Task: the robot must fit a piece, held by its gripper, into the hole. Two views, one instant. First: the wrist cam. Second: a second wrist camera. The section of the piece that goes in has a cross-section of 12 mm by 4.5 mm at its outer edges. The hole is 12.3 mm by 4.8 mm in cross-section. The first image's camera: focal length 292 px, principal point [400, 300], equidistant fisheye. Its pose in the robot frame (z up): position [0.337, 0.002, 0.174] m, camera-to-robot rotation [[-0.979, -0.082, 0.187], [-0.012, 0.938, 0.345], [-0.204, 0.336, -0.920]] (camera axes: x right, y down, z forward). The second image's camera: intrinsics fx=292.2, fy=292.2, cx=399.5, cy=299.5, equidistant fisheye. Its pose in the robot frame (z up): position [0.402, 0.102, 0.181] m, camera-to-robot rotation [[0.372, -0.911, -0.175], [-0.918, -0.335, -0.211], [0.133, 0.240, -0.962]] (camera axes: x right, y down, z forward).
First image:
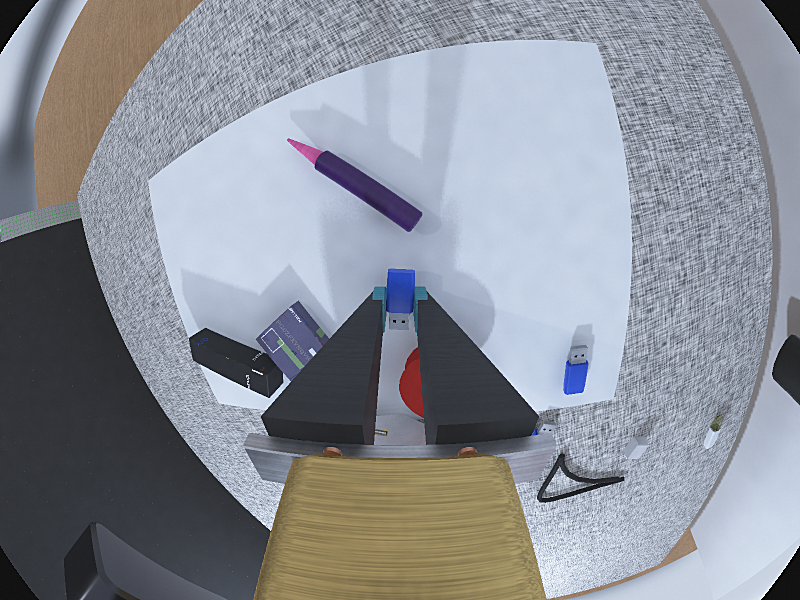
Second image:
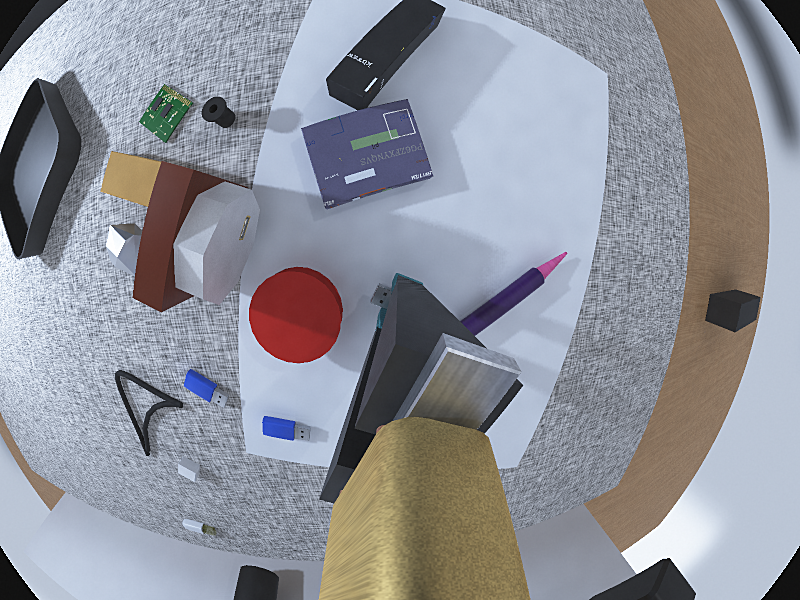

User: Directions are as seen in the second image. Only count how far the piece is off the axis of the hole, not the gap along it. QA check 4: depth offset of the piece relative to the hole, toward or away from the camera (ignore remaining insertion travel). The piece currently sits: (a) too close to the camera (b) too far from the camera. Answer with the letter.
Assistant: b

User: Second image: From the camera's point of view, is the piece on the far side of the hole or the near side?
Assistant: The far side

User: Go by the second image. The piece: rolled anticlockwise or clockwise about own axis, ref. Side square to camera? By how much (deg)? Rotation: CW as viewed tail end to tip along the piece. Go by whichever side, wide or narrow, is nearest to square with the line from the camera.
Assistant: 22° anticlockwise

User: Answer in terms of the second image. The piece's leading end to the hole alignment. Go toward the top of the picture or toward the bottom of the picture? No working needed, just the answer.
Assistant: up

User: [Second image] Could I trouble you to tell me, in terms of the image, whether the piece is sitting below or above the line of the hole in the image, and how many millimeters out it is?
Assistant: Below, 9.4 mm
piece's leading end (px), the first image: [398, 328]
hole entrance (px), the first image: [379, 432]
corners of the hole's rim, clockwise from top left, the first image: [371, 428], [387, 431], [386, 435], [370, 432]
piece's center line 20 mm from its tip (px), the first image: [400, 298]
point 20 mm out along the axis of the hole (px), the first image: [378, 412]
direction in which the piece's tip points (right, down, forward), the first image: [-0.05, 0.93, 0.35]
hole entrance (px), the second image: [244, 227]
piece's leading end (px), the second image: [374, 292]
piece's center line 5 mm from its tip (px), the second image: [382, 295]
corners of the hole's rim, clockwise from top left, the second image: [246, 217], [249, 217], [243, 238], [239, 238]
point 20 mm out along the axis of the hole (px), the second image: [276, 239]
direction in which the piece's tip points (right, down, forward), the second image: [-0.90, -0.37, -0.22]
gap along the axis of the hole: 82.1 mm
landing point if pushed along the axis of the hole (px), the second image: [246, 246]
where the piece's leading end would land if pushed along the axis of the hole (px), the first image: [397, 424]
